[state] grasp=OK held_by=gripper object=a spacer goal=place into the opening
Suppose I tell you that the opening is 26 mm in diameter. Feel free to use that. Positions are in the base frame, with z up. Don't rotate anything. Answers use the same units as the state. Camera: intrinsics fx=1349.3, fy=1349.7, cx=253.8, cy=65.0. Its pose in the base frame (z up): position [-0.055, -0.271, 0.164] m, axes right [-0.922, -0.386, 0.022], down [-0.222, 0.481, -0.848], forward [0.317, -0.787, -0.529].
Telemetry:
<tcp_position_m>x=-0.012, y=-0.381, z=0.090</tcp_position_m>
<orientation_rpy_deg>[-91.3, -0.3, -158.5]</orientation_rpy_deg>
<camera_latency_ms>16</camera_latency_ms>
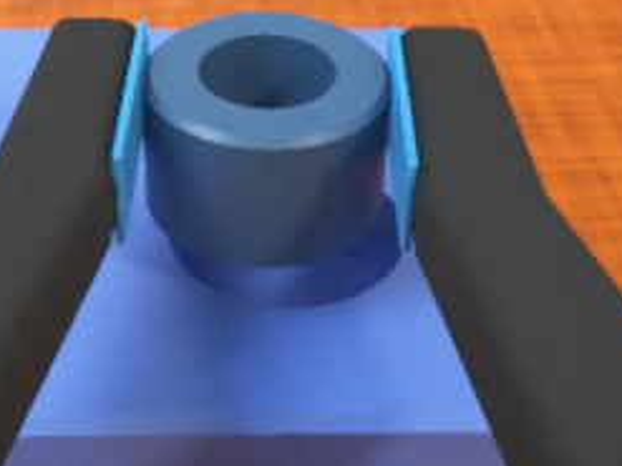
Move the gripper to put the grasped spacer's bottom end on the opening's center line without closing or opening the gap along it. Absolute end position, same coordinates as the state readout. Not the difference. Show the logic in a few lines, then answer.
Now at x=-0.012, y=-0.381, z=0.090
Move by x=-0.001, y=-0.004, z=0.000
x: -0.012 - 0.001 = -0.013
y: -0.381 - 0.004 = -0.385
z: 0.090 + 0.000 = 0.090
=> x=-0.013, y=-0.385, z=0.090
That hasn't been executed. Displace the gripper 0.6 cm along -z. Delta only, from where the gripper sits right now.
x=0.000, y=0.000, z=-0.006
